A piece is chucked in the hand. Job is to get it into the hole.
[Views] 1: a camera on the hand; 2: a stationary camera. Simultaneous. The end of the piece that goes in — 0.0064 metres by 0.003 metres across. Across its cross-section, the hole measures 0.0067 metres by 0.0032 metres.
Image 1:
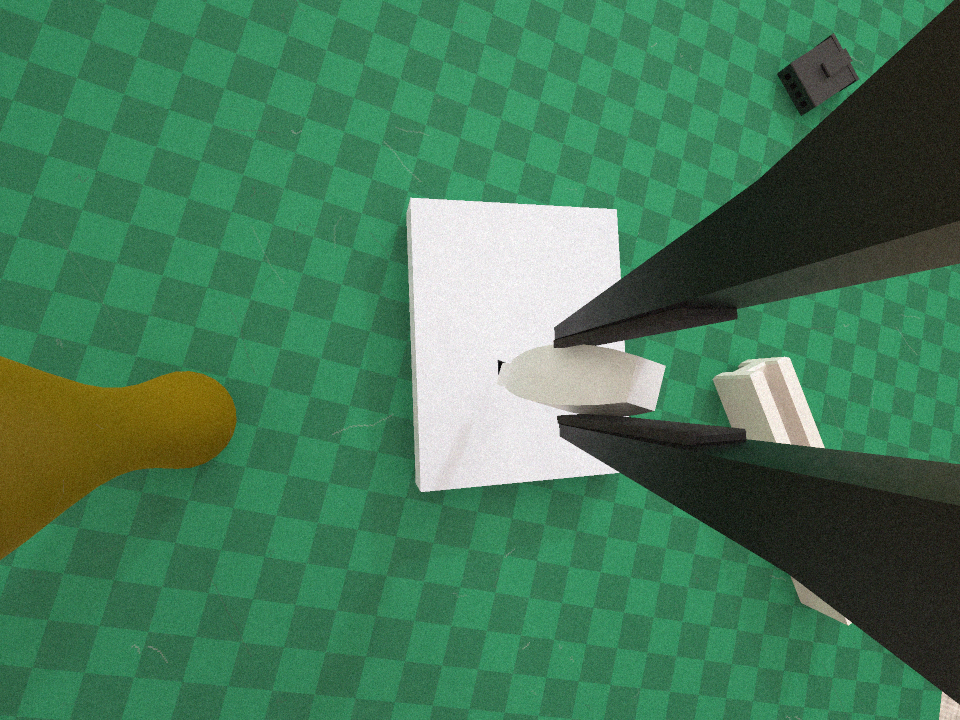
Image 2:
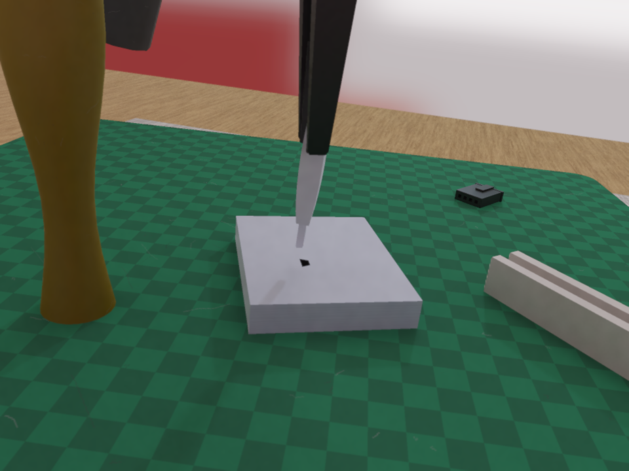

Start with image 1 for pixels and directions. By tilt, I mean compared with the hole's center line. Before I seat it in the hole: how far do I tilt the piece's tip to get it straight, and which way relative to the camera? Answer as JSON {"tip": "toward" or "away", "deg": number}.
{"tip": "away", "deg": 3}
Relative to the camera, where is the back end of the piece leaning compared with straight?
Away from the camera
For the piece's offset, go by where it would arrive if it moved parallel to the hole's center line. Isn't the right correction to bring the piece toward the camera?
No
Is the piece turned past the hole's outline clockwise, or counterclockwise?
clockwise
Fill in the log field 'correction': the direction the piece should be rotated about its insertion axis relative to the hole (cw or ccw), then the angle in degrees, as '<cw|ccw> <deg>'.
ccw 18
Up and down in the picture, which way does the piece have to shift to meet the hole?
Up
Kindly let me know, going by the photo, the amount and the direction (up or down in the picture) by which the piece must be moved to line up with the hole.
Up, 1.1 mm
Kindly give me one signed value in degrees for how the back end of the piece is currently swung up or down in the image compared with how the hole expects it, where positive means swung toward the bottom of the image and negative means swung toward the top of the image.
+3°
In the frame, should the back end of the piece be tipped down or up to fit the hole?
up
